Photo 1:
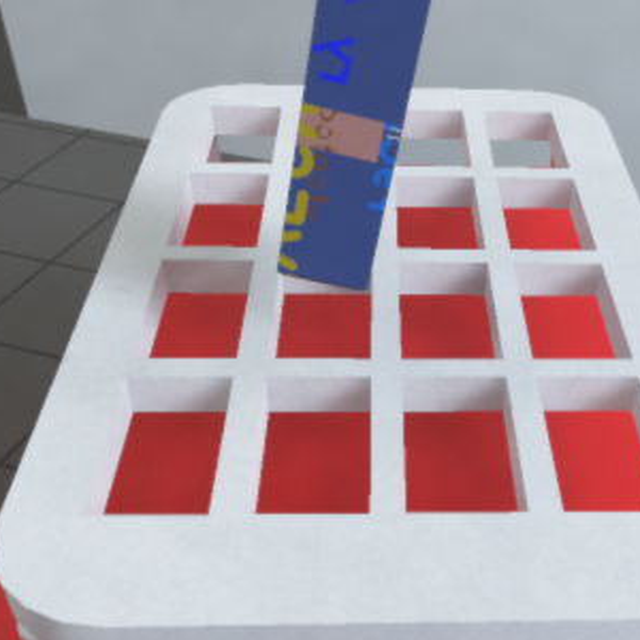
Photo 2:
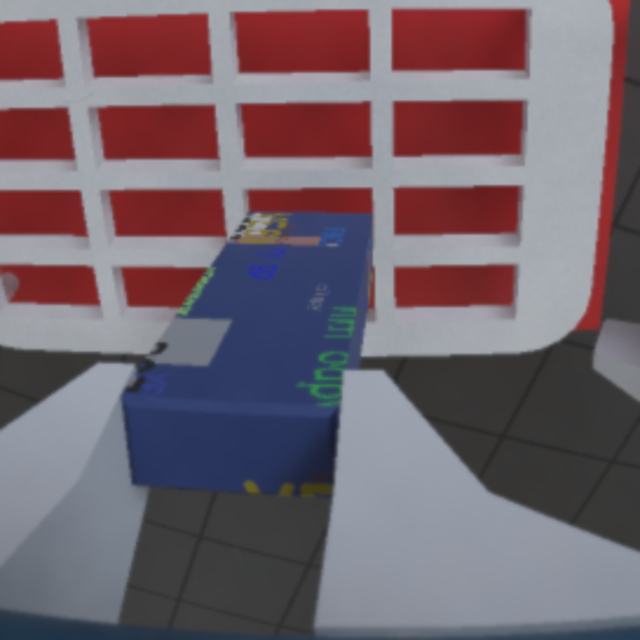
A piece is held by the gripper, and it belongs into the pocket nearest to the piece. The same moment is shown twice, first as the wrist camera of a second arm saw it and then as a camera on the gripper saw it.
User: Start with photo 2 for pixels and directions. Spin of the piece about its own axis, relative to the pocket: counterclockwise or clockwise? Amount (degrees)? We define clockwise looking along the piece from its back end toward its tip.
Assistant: clockwise, 1 degree
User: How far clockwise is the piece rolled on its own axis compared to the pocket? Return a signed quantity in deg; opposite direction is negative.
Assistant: 1
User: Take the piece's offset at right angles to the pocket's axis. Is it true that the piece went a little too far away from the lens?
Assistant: No
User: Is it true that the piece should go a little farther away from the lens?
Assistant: Yes
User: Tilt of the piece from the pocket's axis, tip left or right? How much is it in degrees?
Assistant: right, 4 degrees
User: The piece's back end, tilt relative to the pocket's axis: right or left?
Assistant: left
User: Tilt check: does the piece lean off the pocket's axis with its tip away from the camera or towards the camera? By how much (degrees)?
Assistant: away, 12 degrees
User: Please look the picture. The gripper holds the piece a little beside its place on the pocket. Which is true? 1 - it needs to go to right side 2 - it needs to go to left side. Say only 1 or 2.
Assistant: 2
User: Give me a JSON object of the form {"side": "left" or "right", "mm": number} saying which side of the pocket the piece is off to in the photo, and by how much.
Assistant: {"side": "right", "mm": 1.1}
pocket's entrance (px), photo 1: (323, 306)
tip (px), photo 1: (325, 243)
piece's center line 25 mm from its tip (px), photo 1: (362, 43)
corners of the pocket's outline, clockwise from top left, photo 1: (280, 260), (372, 261), (371, 358), (266, 358)
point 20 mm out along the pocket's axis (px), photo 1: (315, 166)
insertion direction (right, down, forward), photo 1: [-0.04, 0.72, 0.70]
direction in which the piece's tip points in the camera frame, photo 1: [-0.25, 0.72, 0.64]
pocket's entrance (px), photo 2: (308, 219)
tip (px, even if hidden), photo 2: (311, 240)
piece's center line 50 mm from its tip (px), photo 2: (269, 348)
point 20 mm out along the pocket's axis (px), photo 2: (300, 272)
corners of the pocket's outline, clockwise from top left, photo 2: (242, 188), (373, 187), (374, 249), (247, 250)
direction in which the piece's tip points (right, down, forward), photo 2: [0.03, -0.17, 0.98]
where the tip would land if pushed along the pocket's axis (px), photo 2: (315, 215)
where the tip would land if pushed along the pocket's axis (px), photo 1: (329, 311)
